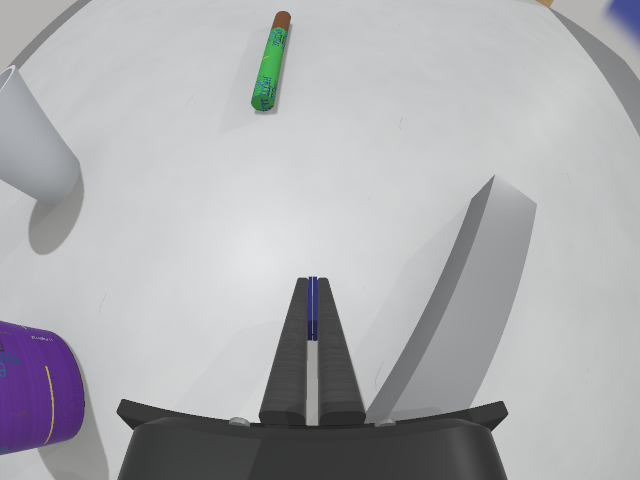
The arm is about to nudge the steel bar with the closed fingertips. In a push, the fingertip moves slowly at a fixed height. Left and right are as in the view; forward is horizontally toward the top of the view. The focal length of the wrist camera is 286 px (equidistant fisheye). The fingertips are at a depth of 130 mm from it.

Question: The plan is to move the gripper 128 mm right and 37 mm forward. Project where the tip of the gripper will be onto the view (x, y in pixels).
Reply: (522, 220)

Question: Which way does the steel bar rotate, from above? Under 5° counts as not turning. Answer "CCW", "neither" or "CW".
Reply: CW

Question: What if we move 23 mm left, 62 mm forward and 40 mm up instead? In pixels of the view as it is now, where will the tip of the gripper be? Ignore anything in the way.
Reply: (261, 121)
